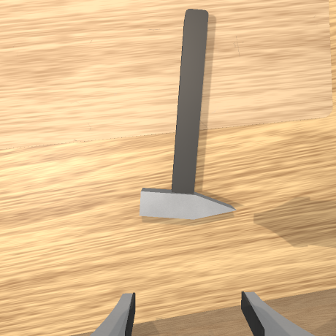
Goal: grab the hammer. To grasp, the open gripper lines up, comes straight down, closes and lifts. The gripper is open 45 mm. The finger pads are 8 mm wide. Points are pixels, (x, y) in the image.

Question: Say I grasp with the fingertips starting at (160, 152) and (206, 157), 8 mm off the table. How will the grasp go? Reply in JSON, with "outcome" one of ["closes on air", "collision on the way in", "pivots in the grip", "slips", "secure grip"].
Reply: {"outcome": "secure grip"}
